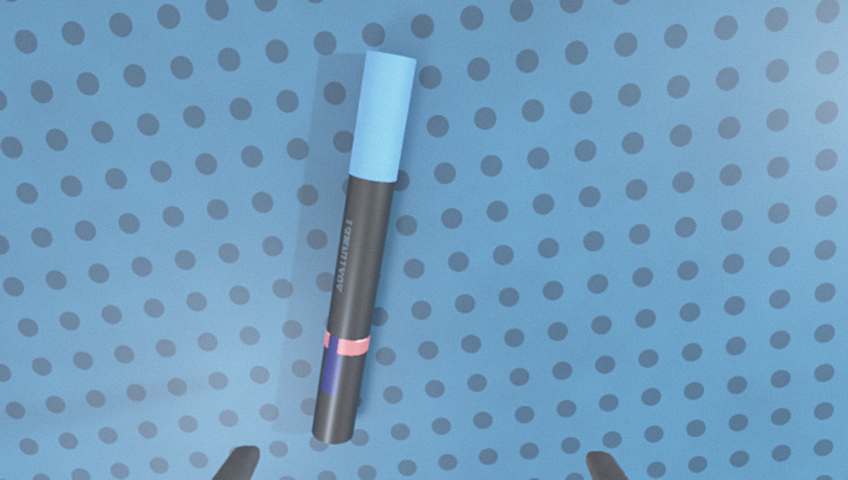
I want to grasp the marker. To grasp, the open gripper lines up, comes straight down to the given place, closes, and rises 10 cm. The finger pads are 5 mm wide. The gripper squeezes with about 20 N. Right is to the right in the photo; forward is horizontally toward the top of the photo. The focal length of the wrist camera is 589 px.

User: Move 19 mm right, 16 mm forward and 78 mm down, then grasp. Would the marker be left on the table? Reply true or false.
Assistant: true

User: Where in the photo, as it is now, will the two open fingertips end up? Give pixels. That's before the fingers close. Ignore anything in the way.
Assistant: [368, 285] and [584, 288]

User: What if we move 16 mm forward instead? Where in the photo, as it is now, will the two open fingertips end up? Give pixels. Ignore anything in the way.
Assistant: [255, 394] and [590, 400]
